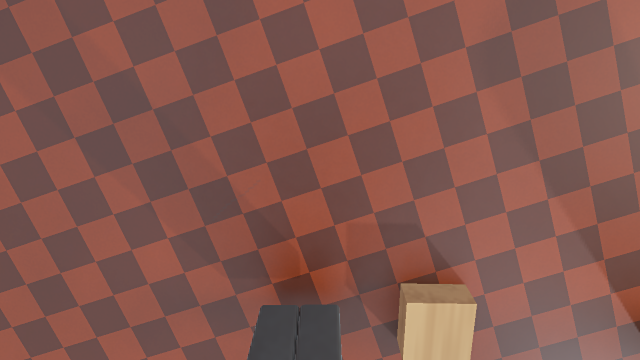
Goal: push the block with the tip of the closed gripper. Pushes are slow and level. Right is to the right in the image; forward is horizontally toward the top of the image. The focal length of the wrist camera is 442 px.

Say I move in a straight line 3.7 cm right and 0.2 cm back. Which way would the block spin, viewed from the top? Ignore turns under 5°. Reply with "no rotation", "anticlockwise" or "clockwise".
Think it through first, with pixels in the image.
The push goes from (300, 317) to (412, 324).
In the image, it goes mostly right.
The center of mass is at (434, 322). Projected to the push's height, it's at (435, 326).
The push's line passes through the center of mass.
Pushing right, through the center of mass, slides it with almost no turn.
Answer: no rotation

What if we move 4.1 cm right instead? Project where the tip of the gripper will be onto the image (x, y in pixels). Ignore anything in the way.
(425, 318)

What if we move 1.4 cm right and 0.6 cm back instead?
(341, 334)

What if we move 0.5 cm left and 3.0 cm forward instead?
(284, 234)

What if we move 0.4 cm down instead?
(300, 310)
